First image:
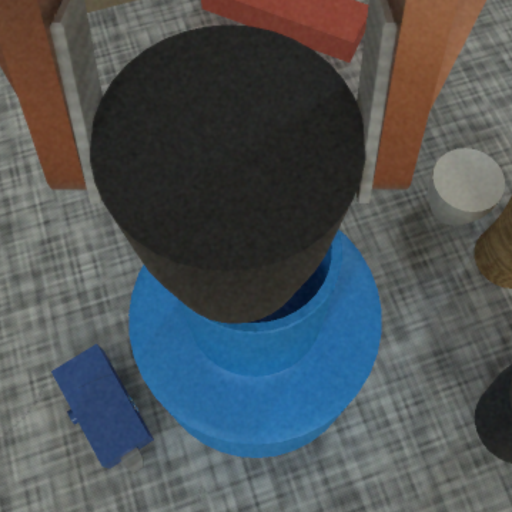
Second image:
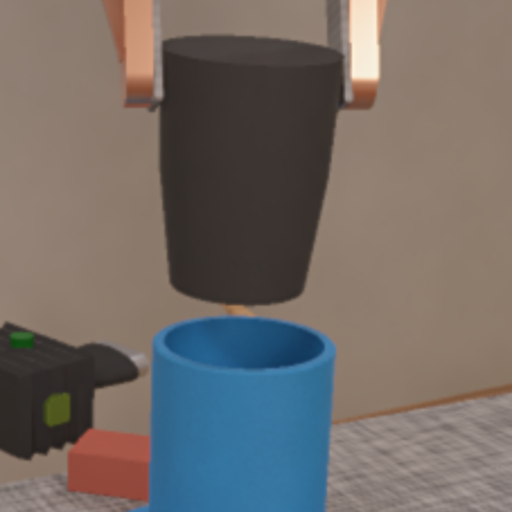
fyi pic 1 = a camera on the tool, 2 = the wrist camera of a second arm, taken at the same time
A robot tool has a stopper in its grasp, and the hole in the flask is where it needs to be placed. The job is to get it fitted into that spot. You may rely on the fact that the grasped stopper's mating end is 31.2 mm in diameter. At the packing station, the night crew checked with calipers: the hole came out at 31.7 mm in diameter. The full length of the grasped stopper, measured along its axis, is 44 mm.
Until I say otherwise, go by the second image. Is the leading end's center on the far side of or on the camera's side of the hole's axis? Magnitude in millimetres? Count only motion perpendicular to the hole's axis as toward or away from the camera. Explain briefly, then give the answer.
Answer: The second image: leading end at (236, 283), hole at (244, 342)
The first image: leading end at (235, 254), hole at (254, 247)
Let g be the gap along the axis, d the offset away from the second image's camera, and s the offset to the right in the second image
s ≈ -1.9 mm
In the second image it looks 11.0 mm out along the axis: 0.95 g + 0.31 d = 11.0
In the first image it looks -1.3 mm out along the axis: 0.36 g + 0.91 d - 0.21 s = -1.3
Solving: g = 14.0 mm, d = -7.4 mm
=> camera's side, 7.4 mm

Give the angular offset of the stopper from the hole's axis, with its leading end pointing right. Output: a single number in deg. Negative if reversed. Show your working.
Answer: Leading end at (236, 283)
30 mm back along its center line: (247, 127)
If it were straight, that would be at (243, 125)
The difference has a component of 3.6 px right
At about 5.52 px/mm, that's 3.6 / 5.52 = 0.7 mm
Its tail end leans asin(0.7 / 30) = 1° that way, so its leading end points left
=> -1

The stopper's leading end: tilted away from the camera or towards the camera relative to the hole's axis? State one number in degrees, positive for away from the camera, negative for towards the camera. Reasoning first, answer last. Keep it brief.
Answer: If it were straight, the stopper would be seen about 74° from end-on
It's seen about 72° from end-on
Its tail end leans 74 - 72 = 2° towards the camera, so its leading end points away from the camera
=> 2
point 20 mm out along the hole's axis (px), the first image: (253, 206)
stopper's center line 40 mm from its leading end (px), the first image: (229, 153)
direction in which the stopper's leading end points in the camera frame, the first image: [-0.01, 0.35, 0.94]
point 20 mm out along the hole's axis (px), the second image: (248, 243)
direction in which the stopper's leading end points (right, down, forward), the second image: [-0.06, 0.94, 0.34]
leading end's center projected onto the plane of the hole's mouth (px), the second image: (234, 353)
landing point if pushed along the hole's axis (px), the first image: (237, 278)
